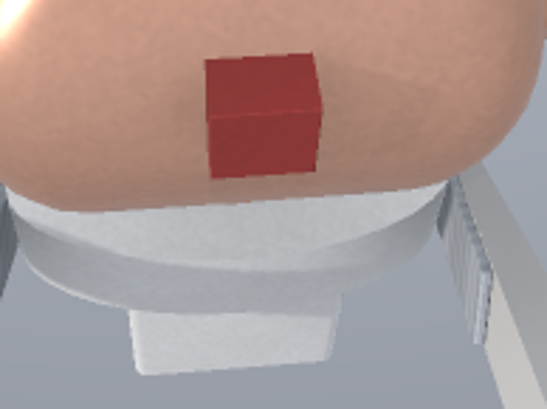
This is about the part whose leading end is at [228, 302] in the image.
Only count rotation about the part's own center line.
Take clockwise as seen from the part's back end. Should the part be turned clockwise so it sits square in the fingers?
yes
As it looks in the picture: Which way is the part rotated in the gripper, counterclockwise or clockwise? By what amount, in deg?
counterclockwise, 5.2°
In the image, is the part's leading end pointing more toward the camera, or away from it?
away
